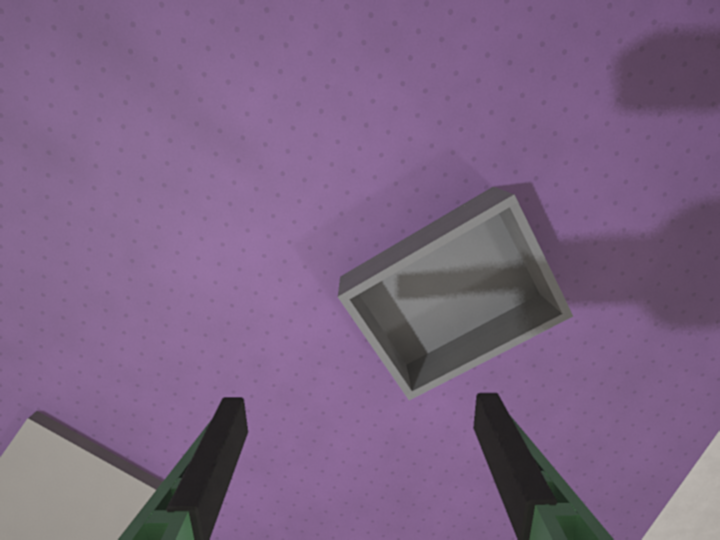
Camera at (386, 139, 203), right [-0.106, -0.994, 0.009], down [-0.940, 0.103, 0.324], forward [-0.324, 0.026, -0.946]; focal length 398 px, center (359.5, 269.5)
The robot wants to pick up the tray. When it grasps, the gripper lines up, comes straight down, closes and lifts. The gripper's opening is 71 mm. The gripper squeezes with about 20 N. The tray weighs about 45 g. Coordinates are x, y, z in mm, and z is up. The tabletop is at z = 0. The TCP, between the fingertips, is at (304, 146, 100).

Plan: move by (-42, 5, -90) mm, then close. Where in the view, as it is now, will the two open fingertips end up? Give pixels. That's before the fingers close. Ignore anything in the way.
(294, 370) and (421, 368)

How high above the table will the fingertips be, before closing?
10 mm

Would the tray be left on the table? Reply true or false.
true
